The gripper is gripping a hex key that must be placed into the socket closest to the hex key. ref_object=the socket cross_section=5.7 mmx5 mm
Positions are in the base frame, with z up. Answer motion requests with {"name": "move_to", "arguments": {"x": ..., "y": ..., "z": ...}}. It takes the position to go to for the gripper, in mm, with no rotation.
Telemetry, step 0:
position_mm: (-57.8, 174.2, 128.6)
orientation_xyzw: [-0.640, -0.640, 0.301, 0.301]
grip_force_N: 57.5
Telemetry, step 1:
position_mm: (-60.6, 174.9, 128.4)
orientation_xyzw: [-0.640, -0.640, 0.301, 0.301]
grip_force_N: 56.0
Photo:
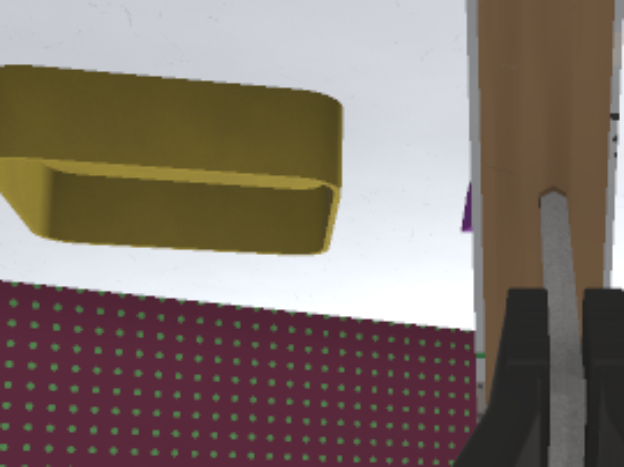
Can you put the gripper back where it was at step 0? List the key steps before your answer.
Now at (-60.6, 174.9, 128.4)
Move by (2.8, -0.7, 0.2)
x: -60.6 + 2.8 = -57.8
y: 174.9 - 0.7 = 174.2
z: 128.4 + 0.2 = 128.6
=> {"name": "move_to", "arguments": {"x": -57.8, "y": 174.2, "z": 128.6}}
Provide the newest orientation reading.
[-0.640, -0.640, 0.301, 0.301]
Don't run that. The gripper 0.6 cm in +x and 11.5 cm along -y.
{"name": "move_to", "arguments": {"x": -54.6, "y": 59.9, "z": 128.4}}
